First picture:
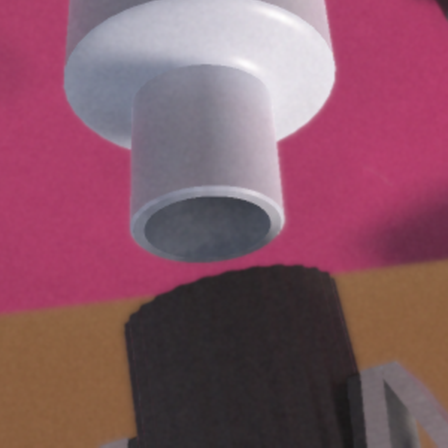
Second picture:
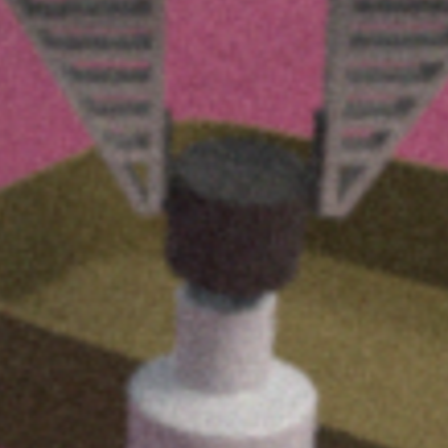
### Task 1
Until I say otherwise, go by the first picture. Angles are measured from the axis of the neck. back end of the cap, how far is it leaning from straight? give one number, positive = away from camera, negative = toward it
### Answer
+6°
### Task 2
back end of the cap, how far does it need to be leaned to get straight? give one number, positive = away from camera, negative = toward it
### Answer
-6°
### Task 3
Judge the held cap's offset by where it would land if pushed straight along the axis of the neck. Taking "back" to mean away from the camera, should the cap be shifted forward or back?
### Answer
forward
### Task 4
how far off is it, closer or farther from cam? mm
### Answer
farther, 3.3 mm
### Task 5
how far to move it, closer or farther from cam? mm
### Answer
closer, 3.3 mm
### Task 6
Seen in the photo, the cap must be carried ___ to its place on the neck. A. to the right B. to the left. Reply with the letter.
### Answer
B
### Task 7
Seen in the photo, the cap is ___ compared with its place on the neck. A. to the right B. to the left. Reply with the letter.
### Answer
A
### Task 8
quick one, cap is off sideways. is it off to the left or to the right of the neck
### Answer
to the right
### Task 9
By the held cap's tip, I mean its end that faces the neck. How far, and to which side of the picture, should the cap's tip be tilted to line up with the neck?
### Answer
8° to the right
